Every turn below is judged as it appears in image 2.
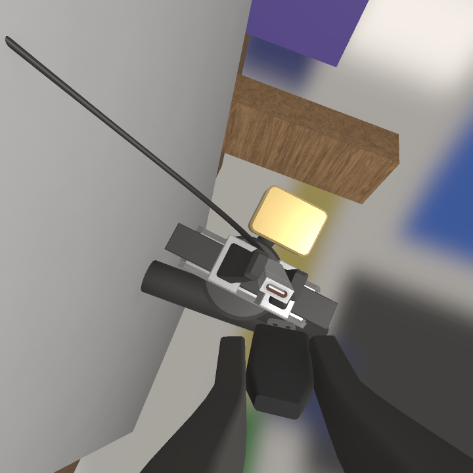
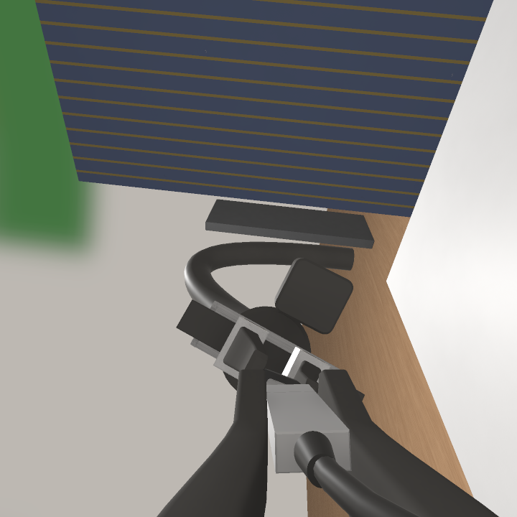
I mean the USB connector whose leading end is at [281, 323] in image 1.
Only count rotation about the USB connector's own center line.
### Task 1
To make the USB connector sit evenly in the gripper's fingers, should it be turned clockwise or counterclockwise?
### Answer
clockwise
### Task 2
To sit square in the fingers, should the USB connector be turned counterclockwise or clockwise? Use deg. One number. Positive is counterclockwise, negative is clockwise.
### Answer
-8
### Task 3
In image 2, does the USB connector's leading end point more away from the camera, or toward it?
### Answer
toward
